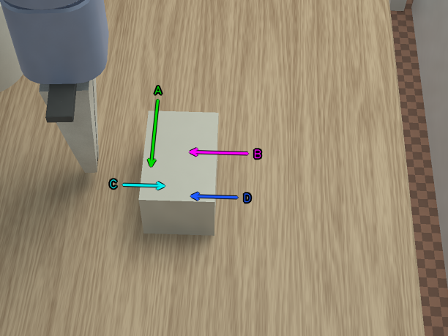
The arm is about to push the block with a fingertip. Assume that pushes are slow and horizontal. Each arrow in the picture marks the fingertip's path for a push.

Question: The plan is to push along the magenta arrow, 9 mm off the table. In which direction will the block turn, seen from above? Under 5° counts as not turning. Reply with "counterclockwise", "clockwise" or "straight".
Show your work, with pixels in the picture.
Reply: The push goes from [247, 153] to [190, 151].
In the picture, it goes mostly left.
The center of mass is at [181, 172]. Projected to the push's height, it's at [181, 183].
The push's line passes above the center of mass.
Pushing left, above the center of mass, turns it counterclockwise.
Answer: counterclockwise
